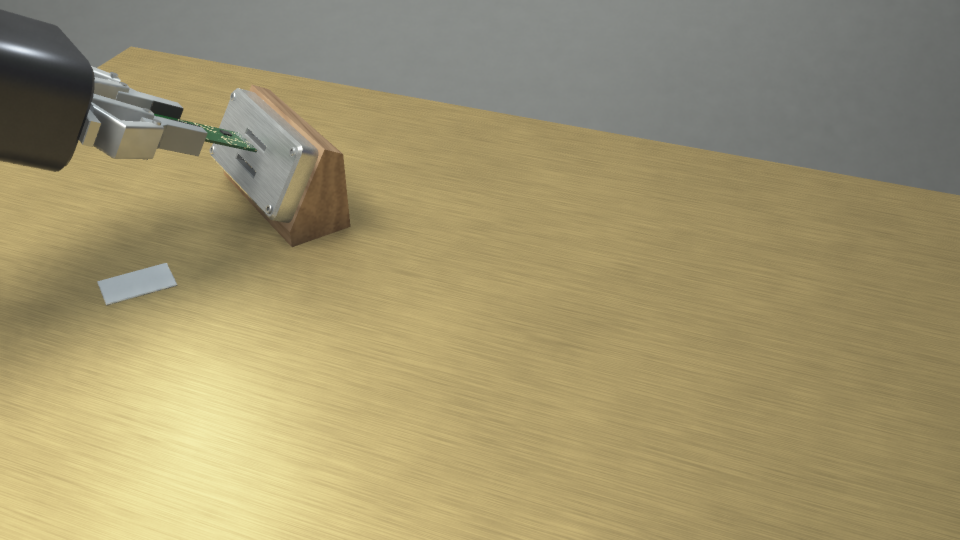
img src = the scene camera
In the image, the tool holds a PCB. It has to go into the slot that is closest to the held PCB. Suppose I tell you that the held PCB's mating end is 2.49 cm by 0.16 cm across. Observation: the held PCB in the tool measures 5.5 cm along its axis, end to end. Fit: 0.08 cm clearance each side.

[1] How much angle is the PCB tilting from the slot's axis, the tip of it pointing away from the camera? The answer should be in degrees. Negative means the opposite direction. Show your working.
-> If it were straight, the PCB would be seen about 60° from end-on
It's seen about 58° from end-on
Its tail end leans 60 - 58 = 2° closer to the camera, so its tip points farther from the camera
Answer: 2
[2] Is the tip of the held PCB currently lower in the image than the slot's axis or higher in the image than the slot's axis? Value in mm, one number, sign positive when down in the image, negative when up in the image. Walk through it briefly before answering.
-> Tip at [247, 142], slot at [255, 139]
Gap along the axis ≈ 4.2 mm
Pushed straight in, it lands at [253, 144]
Its miss has a component of 4.3 px down in the image
Scale that way ≈ 1.73 px/mm
Offset = 4.3 / 1.73 = 2.5 mm
Answer: 2.5
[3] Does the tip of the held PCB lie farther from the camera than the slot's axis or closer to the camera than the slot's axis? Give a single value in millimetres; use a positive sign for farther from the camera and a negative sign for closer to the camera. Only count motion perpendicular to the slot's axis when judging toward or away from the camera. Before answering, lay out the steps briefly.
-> Tip at [247, 142], slot at [255, 139]
Gap along the axis ≈ 4.2 mm
Pushed straight in, it lands at [253, 144]
Its miss has a component of 0.6 px farther from the camera
Scale that way ≈ 0.88 px/mm
Offset = 0.6 / 0.88 = 0.7 mm
Answer: 0.7
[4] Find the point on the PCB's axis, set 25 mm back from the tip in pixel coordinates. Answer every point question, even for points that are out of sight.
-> [209, 134]
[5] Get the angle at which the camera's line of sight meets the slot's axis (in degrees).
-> 60 degrees
